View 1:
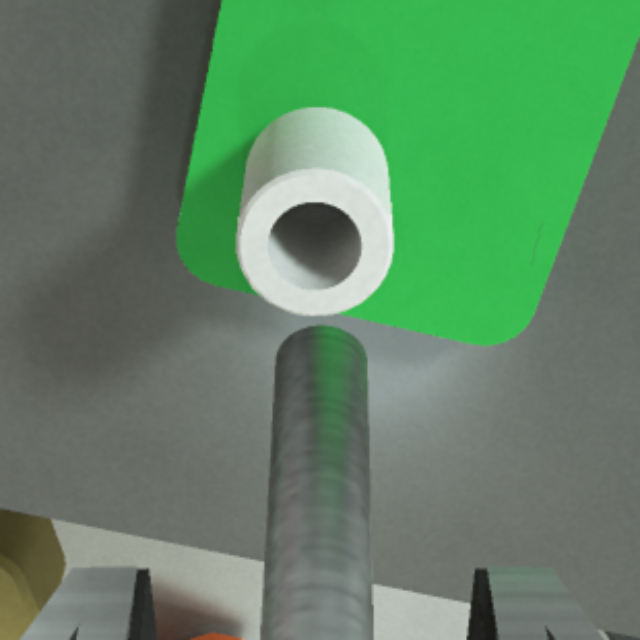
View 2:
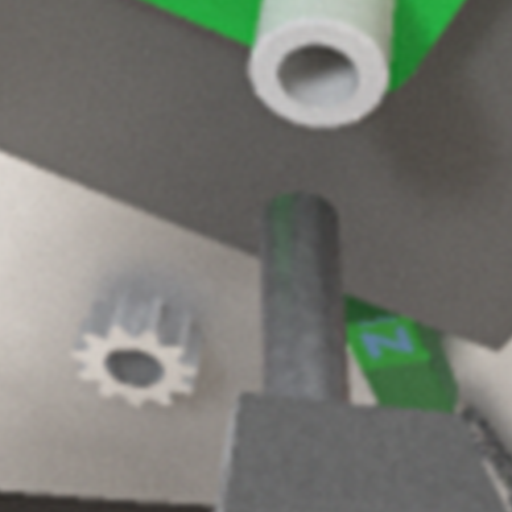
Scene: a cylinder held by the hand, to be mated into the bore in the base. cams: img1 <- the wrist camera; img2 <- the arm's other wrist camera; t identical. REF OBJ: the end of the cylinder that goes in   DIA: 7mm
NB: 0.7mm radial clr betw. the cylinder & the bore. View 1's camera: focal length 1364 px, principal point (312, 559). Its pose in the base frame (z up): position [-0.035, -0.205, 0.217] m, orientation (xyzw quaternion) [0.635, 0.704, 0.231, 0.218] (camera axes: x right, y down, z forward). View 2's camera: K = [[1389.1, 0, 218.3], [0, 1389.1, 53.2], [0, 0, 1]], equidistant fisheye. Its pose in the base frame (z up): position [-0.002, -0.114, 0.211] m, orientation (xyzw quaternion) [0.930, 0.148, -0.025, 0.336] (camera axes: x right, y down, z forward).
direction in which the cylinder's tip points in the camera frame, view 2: [0.01, -0.64, 0.77]
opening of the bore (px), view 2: (318, 76)
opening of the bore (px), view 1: (314, 246)
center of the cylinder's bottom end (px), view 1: (321, 363)
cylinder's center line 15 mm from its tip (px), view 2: (304, 353)
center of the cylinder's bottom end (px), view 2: (298, 219)

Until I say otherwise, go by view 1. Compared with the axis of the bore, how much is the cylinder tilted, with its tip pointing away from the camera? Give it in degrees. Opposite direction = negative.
-8
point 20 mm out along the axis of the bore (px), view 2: (297, 216)
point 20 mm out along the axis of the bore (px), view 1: (311, 355)
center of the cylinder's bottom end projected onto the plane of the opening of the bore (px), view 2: (320, 70)
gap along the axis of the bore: 21 mm

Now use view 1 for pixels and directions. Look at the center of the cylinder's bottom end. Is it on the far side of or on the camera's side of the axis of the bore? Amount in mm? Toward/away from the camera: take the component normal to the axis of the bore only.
0 mm
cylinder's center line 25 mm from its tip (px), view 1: (317, 603)

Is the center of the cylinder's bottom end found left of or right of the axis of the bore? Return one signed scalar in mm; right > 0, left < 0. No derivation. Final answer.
1

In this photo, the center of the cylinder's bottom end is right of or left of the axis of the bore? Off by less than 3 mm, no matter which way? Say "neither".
neither
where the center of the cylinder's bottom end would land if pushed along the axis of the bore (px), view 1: (323, 247)
